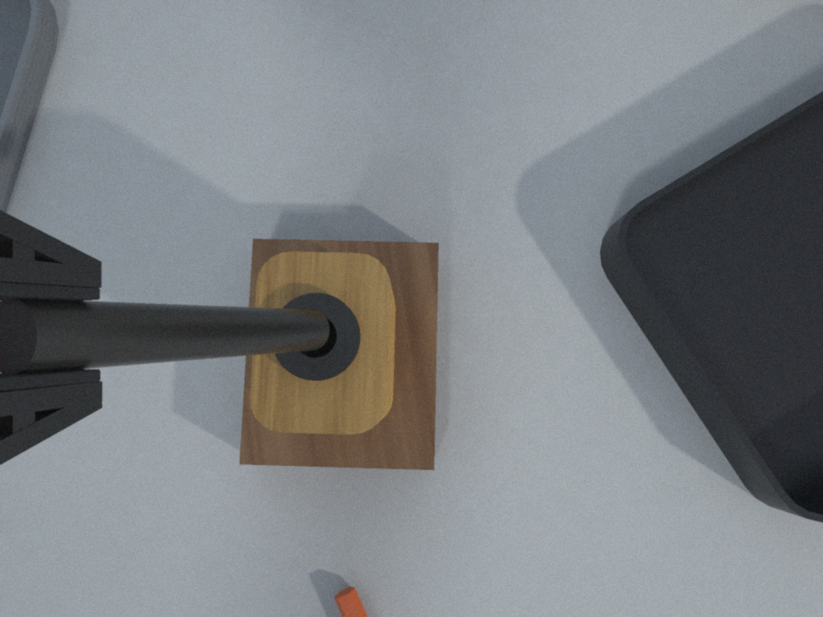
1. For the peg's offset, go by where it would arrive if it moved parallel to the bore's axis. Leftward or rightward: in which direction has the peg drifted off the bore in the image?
Rightward
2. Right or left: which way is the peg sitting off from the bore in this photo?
right
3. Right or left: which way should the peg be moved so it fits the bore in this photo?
left
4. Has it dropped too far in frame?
No
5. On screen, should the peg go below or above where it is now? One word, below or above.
below
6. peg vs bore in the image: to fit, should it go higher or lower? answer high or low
low
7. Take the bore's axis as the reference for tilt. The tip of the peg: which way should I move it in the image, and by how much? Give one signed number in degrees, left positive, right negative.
21°
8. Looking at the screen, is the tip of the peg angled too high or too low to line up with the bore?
Too high
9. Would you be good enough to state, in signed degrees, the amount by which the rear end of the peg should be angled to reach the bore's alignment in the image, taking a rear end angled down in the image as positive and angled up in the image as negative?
-6°
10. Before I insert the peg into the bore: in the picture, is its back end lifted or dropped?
Dropped
